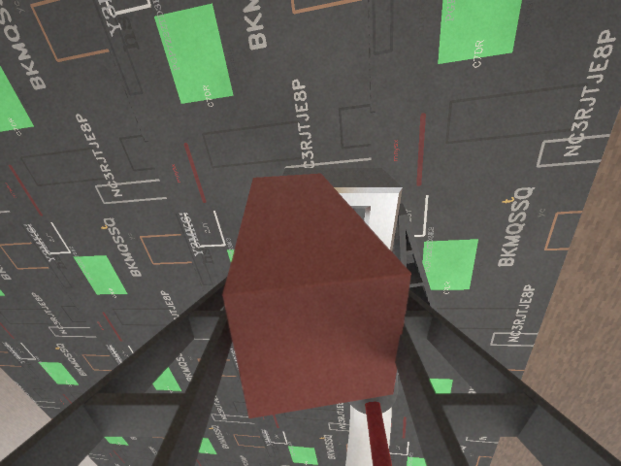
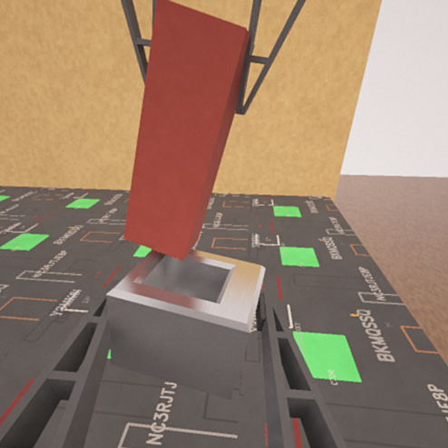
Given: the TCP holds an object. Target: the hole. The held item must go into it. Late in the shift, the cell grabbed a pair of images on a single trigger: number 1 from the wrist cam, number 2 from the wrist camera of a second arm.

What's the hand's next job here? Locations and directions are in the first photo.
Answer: Swing the object's tail end 8 deg to the left and 3 deg further from the camera, pivoting on its tip. Shift the object 19.5 mm to the right and 19.3 mm further from the camera. Then guide it straight in.
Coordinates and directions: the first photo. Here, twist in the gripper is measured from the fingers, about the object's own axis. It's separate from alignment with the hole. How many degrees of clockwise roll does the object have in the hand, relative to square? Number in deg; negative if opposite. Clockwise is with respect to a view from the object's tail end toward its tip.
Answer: -2
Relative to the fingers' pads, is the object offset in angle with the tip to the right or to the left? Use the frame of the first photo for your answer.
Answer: left
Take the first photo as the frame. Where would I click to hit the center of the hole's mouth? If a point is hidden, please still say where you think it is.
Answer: (330, 240)
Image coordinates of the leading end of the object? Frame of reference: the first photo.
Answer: (289, 207)
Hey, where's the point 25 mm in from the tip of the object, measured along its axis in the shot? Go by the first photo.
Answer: (294, 228)
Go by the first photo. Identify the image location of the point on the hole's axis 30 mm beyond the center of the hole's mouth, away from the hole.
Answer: (335, 275)
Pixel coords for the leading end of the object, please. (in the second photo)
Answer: (163, 239)
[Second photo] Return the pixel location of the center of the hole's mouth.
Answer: (188, 272)
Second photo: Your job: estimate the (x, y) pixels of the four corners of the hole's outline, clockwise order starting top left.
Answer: (166, 250), (231, 265), (216, 300), (139, 280)
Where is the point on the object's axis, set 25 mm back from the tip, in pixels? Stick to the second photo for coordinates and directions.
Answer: (174, 189)
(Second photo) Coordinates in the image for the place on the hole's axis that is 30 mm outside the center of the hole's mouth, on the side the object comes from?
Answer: (196, 205)
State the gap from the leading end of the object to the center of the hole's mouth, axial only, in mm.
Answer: 3.9
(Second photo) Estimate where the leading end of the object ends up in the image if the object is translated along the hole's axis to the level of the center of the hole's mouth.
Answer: (163, 247)
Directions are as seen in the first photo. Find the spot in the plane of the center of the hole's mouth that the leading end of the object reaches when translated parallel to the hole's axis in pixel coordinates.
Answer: (290, 204)
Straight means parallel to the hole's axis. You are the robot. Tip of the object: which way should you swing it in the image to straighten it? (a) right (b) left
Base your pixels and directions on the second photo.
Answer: a
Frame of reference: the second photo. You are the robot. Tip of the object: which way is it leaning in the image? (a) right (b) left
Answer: b
